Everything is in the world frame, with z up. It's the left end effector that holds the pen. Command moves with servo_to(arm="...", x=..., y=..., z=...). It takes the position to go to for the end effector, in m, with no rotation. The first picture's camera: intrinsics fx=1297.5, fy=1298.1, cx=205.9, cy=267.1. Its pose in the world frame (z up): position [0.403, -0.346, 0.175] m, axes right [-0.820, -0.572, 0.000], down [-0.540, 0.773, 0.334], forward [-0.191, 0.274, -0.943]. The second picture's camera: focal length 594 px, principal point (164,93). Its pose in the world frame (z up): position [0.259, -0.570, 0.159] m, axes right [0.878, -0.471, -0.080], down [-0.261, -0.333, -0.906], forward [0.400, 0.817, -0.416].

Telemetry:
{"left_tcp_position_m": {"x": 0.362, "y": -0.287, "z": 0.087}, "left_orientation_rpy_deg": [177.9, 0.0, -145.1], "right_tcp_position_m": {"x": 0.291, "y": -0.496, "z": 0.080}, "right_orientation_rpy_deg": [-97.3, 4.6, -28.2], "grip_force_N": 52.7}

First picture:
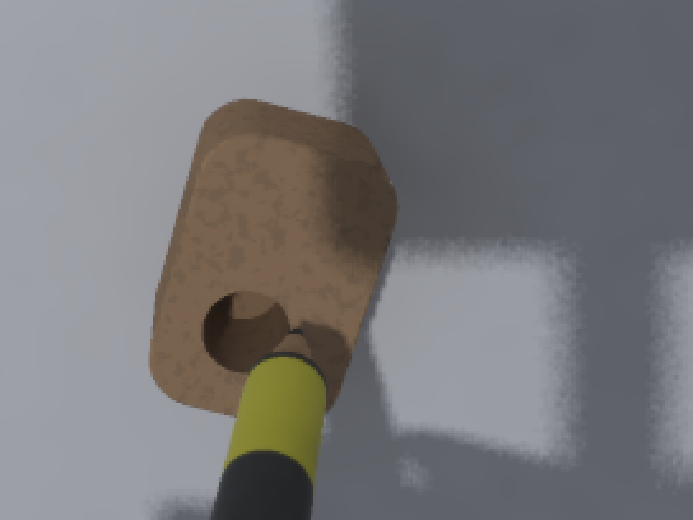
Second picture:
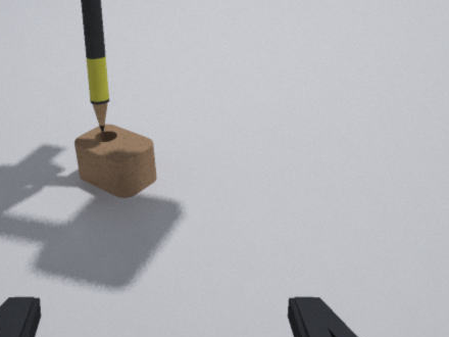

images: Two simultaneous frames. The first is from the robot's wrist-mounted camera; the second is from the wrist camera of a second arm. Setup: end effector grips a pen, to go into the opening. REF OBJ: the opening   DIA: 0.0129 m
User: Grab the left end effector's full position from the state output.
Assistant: {"x": 0.362, "y": -0.287, "z": 0.087}
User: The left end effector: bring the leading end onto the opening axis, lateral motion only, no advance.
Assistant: servo_to(arm="left", x=0.366, y=-0.281, z=0.087)
